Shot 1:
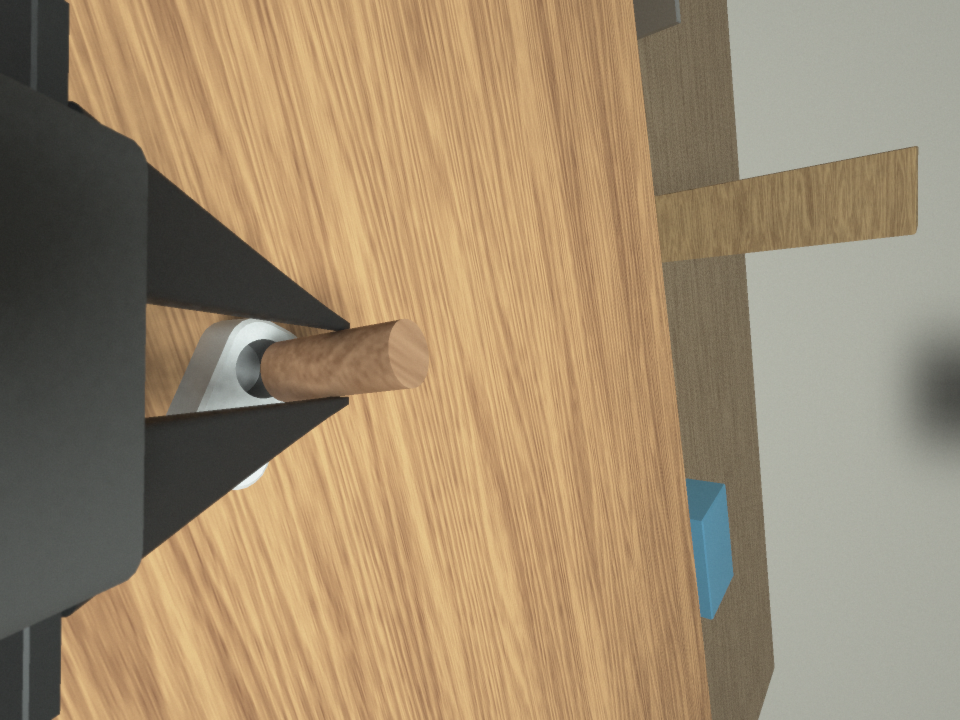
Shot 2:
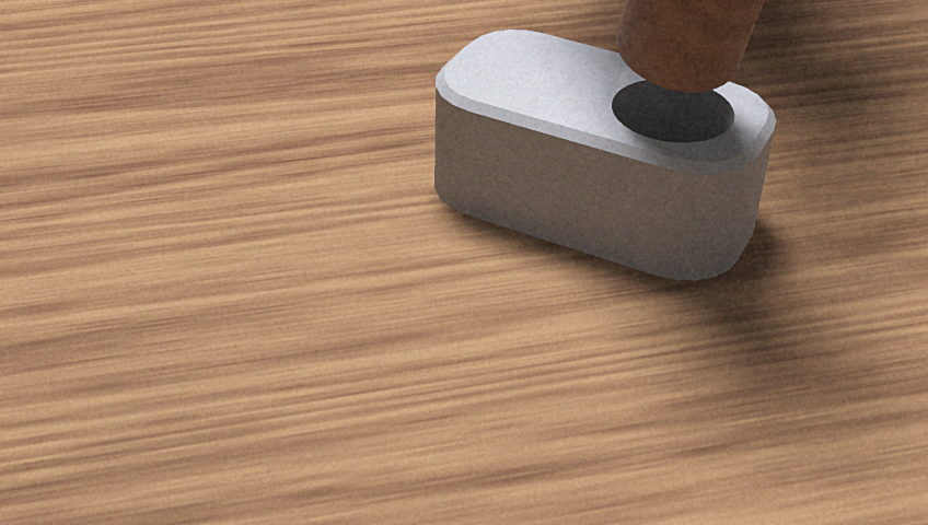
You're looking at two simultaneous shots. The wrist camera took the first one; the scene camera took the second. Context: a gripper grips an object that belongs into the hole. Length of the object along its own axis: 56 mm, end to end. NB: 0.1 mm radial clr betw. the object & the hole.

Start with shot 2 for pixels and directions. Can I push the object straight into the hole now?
No. Swing the object's rear end 8° left and 11° farther from the camera, pivoting on its tip. Move the object 0.7 mm right and 1.0 mm farther from the camera. Then push it straight in.
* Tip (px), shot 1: [285, 371]
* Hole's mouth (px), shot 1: [264, 368]
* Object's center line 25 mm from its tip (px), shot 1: [336, 364]
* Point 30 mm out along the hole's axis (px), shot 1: [309, 370]
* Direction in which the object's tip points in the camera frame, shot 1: [-0.88, 0.11, 0.47]
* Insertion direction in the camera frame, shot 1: [-0.76, -0.01, 0.65]
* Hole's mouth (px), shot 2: [672, 109]
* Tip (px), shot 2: [677, 48]
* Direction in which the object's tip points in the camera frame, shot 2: [-0.13, 0.63, 0.77]
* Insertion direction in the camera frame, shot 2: [-0.02, 0.79, 0.62]
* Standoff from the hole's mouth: 13.2 mm
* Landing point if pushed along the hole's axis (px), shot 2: [668, 111]
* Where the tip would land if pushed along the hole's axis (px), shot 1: [266, 370]
